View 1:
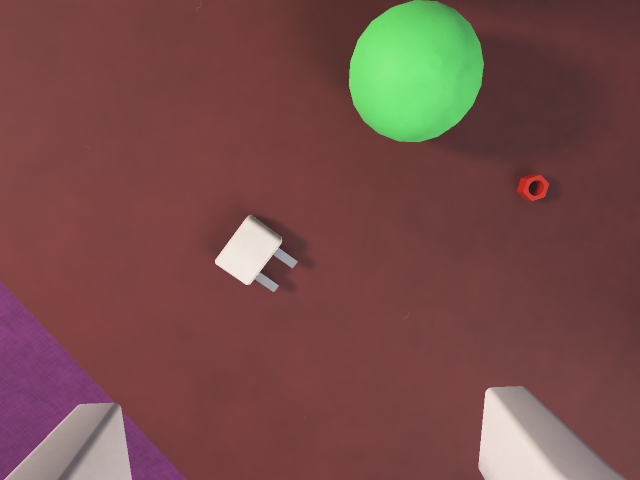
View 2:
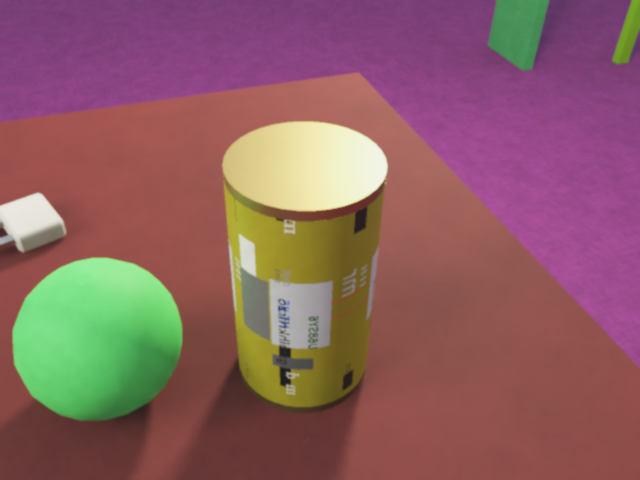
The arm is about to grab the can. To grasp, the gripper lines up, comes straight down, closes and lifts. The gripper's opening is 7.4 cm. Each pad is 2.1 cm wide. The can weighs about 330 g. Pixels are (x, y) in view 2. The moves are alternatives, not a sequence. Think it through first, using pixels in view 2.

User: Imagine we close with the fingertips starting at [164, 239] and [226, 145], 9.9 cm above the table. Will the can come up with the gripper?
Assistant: Way in: clear.
Between the pads: nothing. They close 0.5 cm to the side of it.
Answer: No.

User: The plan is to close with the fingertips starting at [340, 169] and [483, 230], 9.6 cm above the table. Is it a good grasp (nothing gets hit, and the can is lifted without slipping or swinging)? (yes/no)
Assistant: Way in: a finger hits the can at [330, 128].
Answer: no
